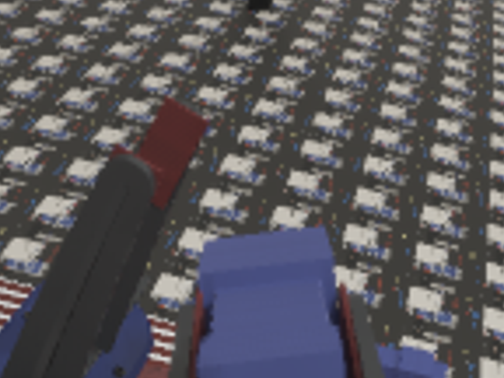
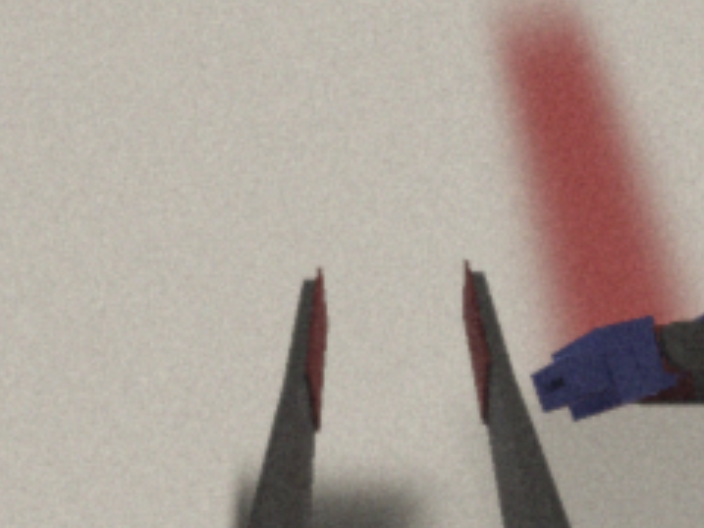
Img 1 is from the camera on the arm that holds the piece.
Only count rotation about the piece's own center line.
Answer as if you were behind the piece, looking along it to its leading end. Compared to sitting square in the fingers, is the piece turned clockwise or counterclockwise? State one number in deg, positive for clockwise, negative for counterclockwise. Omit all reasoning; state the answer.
-5
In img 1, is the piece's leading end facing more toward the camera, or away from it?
away
